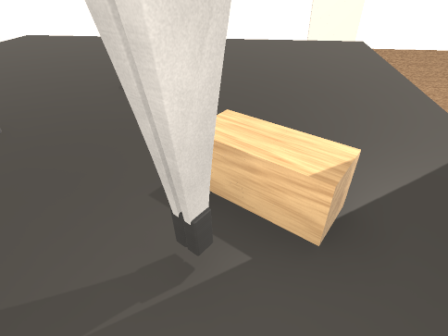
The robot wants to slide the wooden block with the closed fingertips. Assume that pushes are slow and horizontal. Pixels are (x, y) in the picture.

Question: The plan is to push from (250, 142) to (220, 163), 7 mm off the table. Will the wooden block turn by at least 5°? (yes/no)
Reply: yes
